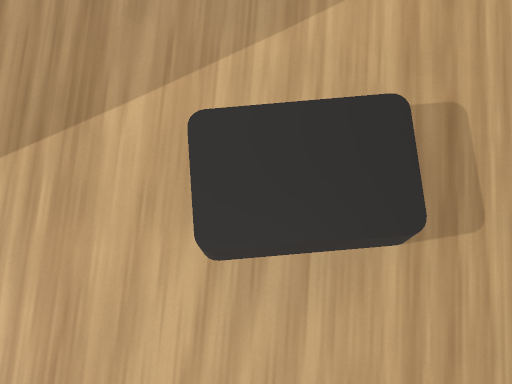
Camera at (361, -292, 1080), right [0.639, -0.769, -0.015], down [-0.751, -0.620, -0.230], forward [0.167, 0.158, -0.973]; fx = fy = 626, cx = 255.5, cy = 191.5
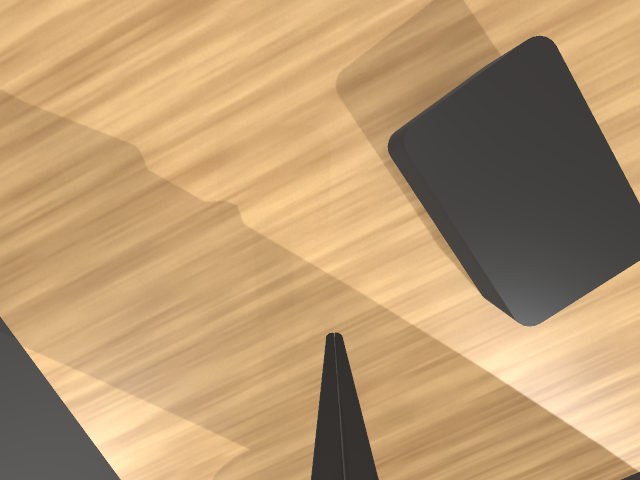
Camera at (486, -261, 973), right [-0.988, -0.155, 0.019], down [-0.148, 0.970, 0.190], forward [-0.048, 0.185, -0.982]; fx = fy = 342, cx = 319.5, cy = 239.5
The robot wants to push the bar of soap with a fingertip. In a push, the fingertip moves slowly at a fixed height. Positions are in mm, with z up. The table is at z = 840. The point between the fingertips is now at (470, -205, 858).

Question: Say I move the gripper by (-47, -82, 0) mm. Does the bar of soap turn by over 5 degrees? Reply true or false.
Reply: true
